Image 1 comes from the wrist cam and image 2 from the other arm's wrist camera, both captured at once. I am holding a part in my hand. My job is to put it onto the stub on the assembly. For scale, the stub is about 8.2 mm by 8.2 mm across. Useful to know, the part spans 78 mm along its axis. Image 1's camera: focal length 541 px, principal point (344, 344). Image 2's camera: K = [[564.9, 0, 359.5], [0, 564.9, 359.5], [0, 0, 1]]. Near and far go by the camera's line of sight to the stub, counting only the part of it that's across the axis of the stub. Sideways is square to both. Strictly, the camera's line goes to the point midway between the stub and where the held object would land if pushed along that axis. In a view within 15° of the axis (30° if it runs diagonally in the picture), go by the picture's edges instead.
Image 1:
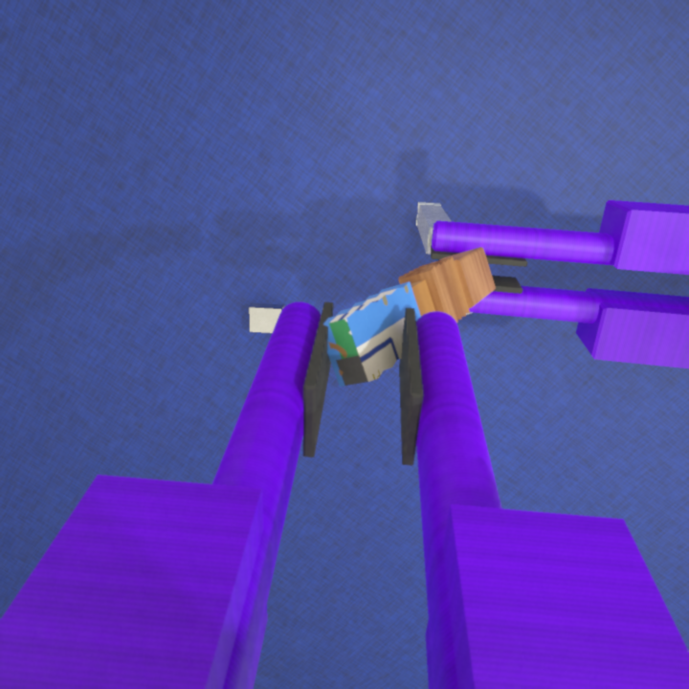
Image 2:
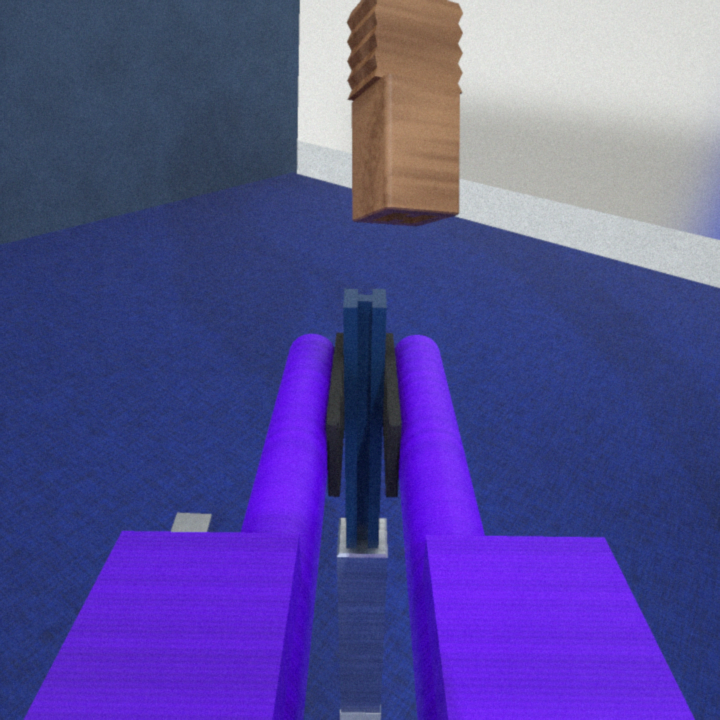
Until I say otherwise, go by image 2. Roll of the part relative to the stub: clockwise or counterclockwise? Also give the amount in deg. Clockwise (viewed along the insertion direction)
counterclockwise, 26°
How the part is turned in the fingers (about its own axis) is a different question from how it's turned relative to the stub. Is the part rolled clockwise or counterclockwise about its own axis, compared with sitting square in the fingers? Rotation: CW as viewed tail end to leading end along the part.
counterclockwise
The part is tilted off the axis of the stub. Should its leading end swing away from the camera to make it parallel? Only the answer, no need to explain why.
yes
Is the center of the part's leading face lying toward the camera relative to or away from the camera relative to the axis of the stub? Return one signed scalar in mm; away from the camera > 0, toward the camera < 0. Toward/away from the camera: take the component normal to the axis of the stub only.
0
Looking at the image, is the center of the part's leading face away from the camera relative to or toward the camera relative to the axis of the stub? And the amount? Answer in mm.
0 mm
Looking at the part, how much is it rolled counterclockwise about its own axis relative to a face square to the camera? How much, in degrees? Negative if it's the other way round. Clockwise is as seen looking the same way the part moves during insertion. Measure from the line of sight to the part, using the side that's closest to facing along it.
30
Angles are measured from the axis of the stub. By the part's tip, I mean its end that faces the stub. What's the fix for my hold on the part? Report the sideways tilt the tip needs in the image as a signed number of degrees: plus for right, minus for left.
-2°
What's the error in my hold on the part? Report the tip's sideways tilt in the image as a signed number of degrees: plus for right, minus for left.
2°
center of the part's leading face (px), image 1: (468, 273)
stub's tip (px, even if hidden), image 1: (460, 280)
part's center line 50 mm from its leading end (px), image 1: (400, 317)
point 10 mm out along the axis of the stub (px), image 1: (464, 289)
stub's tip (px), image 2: (365, 297)
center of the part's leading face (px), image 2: (404, 218)
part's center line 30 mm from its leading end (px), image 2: (404, 43)
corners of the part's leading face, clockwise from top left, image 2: (350, 222), (387, 208), (461, 214), (418, 226)
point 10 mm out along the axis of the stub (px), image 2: (365, 248)
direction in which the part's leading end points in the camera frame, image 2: [0.01, 1.00, 0.08]
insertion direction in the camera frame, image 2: [-0.01, 0.85, 0.53]
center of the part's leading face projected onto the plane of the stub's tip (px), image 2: (400, 297)
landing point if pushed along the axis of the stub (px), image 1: (462, 262)
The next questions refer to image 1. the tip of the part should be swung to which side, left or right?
left
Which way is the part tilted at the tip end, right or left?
Right
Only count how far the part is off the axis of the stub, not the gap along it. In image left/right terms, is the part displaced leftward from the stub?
No
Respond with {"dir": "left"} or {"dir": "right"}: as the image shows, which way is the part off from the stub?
{"dir": "right"}
